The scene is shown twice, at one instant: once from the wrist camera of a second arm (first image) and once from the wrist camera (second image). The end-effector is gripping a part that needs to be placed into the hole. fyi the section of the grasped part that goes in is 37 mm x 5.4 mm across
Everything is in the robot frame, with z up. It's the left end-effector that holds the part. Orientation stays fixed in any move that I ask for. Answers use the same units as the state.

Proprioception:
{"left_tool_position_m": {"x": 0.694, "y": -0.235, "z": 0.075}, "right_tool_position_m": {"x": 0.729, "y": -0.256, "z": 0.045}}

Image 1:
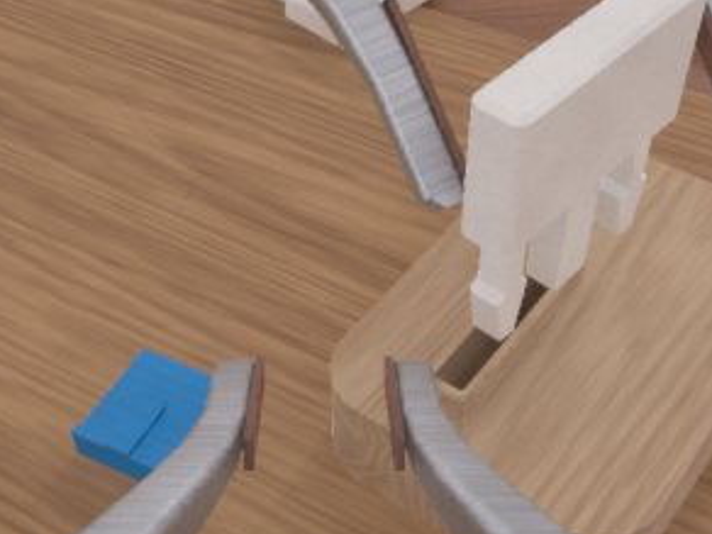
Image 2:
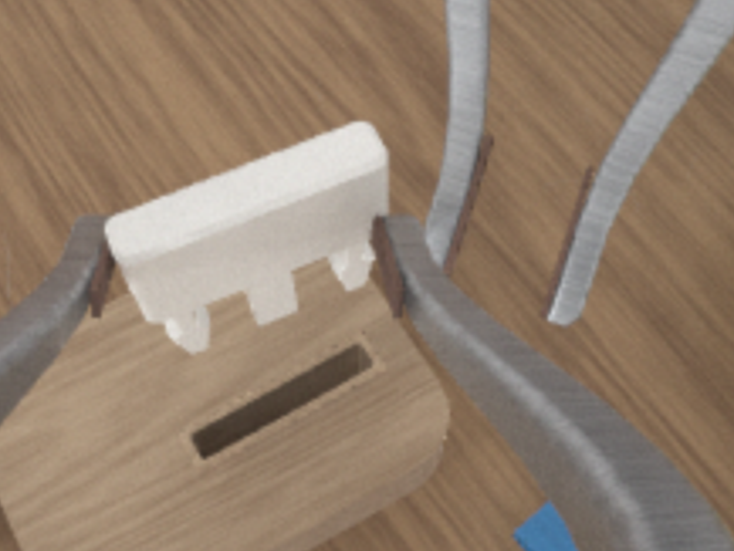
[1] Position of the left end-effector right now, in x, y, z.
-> {"x": 0.694, "y": -0.235, "z": 0.075}
